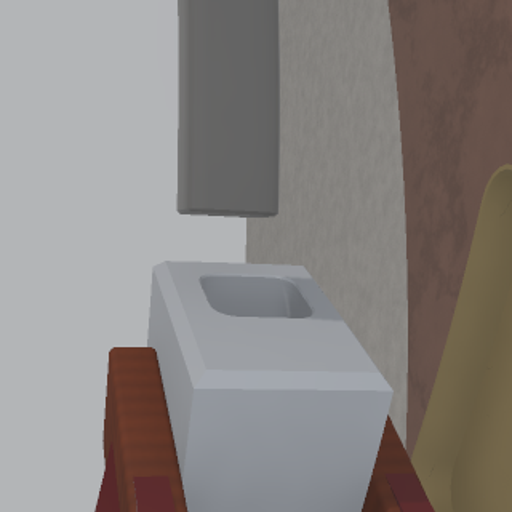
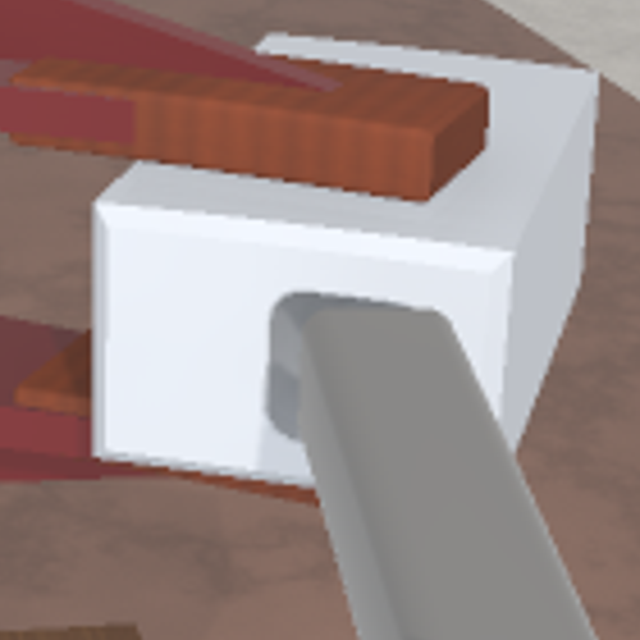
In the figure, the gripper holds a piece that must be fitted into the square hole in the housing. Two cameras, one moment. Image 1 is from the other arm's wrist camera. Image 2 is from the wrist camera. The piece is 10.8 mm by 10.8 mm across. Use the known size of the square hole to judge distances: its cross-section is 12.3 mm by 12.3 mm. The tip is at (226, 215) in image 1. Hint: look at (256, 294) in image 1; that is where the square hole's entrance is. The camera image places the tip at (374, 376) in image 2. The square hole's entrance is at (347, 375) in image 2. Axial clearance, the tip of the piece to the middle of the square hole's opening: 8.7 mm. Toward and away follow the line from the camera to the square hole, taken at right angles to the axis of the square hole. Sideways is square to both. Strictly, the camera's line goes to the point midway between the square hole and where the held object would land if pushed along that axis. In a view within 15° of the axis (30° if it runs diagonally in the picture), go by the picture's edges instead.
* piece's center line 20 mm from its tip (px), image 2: (421, 500)
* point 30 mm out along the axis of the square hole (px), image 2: (249, 543)
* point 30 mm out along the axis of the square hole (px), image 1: (282, 43)
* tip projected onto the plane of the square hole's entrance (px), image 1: (219, 281)
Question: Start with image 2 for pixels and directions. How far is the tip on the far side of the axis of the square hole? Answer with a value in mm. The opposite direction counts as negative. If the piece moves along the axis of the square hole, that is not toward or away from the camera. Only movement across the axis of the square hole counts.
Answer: -4.9
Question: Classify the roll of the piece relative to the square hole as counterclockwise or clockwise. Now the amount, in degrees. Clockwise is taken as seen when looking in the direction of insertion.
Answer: 0°
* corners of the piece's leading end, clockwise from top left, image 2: (307, 311), (448, 312), (439, 440), (302, 440)
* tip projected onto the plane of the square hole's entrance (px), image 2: (398, 334)
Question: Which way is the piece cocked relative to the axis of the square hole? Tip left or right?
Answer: left
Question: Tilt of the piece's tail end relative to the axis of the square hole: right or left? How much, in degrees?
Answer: 18° right
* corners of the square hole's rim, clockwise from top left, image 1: (197, 273), (290, 276), (319, 318), (216, 315)
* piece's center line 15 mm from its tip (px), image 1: (227, 91)
